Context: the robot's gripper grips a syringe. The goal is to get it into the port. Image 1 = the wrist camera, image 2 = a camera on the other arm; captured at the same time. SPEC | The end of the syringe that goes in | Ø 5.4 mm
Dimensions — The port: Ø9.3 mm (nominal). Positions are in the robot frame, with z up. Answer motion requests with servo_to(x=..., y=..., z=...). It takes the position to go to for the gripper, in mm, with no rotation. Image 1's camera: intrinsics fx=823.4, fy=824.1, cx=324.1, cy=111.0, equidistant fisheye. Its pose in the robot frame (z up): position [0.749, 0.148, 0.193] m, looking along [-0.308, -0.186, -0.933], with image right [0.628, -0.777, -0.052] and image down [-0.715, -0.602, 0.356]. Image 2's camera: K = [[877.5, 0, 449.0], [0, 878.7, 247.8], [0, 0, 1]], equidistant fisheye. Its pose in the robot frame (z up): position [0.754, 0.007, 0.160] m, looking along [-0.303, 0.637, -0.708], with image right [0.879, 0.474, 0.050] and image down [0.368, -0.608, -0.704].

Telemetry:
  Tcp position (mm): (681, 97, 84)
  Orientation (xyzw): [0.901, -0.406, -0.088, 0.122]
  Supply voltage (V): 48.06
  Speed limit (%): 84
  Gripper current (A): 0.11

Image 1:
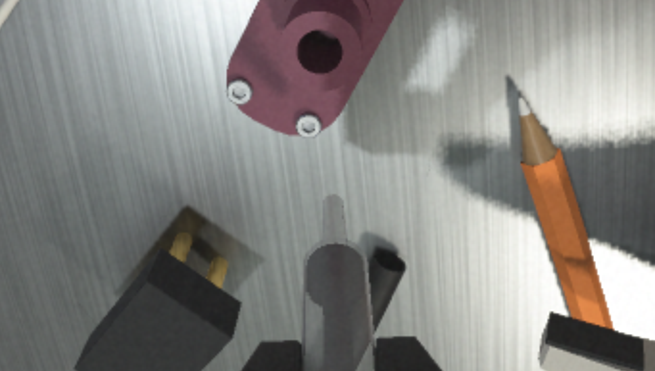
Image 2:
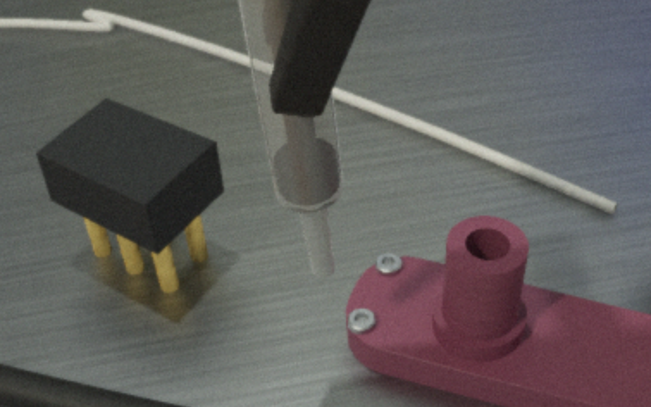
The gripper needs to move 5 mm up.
servo_to(x=681, y=97, z=89)

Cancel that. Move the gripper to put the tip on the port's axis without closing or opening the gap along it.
servo_to(x=705, y=120, z=84)
